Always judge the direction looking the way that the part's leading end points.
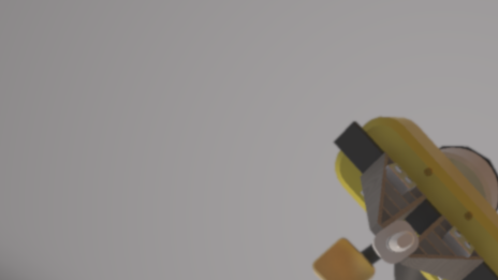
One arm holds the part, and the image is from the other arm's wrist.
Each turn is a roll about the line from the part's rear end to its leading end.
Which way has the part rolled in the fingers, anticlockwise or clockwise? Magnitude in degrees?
8 degrees anticlockwise

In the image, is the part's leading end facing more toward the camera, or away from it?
Toward
